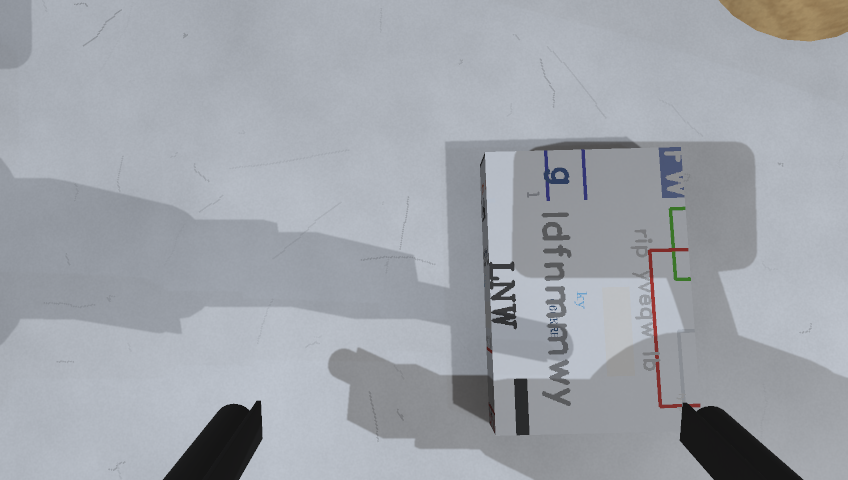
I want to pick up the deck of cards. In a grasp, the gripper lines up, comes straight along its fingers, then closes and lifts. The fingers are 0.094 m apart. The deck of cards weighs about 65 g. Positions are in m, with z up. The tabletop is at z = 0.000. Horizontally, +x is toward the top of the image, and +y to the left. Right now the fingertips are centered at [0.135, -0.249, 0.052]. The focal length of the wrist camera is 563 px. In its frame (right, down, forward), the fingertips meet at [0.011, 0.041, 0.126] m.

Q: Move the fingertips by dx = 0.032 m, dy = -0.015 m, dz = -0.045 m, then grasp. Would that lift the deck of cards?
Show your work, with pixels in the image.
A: Open fingertips: [355, 282] and [658, 283]
Their height above the table: 0.007 m
Way in: a finger hits the deck of cards at [673, 306].
Answer: No
